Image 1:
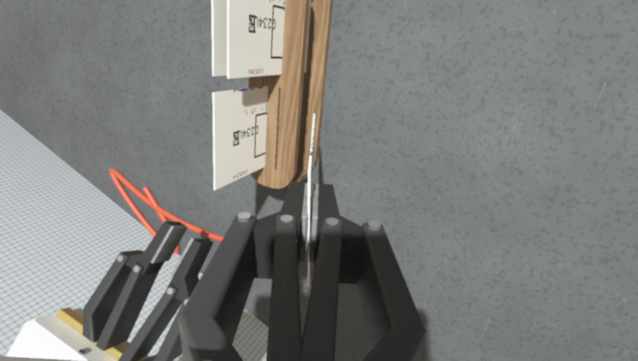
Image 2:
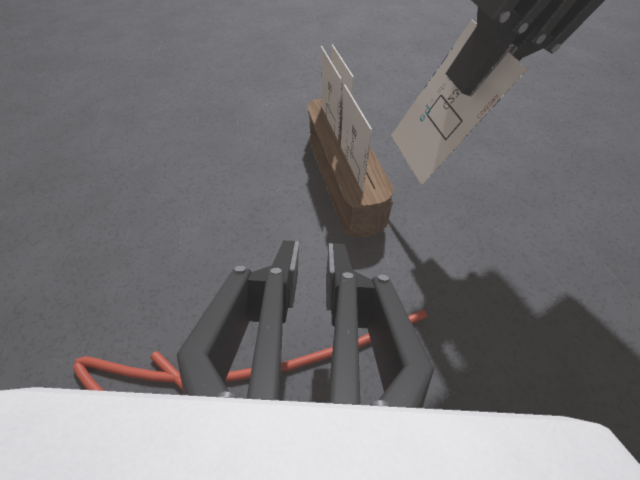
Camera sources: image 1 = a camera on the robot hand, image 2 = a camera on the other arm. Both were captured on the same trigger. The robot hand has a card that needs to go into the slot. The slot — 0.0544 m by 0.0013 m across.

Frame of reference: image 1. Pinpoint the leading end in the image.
(313, 156)
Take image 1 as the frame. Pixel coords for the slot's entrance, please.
(277, 130)
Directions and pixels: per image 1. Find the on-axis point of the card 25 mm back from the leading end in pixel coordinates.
(312, 173)
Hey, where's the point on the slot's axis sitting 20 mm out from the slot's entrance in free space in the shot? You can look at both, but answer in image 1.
(260, 136)
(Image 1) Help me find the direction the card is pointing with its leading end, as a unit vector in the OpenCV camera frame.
[0.01, -0.42, 0.91]
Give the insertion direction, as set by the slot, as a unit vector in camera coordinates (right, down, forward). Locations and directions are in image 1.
[0.42, -0.29, 0.86]
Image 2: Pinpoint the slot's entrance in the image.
(362, 165)
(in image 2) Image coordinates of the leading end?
(405, 158)
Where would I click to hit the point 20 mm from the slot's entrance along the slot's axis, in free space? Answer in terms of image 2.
(365, 143)
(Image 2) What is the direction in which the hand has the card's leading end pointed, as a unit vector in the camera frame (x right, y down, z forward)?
[-0.40, 0.57, 0.72]
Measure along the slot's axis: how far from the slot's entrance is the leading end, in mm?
7.2 mm
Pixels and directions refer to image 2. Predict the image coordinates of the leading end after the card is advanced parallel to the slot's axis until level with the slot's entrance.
(403, 166)
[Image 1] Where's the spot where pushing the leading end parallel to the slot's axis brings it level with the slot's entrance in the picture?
(318, 154)
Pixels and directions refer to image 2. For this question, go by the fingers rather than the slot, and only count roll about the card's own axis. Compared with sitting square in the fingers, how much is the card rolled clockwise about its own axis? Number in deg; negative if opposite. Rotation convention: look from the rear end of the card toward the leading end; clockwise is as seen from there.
-2.7
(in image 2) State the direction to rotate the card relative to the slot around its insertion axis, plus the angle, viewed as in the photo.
clockwise, 3.2°
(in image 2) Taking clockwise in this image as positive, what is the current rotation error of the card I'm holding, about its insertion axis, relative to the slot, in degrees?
-3.2°
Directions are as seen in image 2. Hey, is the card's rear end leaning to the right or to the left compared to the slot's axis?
right
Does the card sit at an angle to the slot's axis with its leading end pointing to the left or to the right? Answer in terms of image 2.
left
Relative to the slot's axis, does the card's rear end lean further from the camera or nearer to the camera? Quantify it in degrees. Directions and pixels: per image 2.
further, 8.7 deg
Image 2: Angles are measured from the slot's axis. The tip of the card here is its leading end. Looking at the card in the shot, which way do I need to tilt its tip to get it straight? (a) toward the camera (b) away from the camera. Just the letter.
b
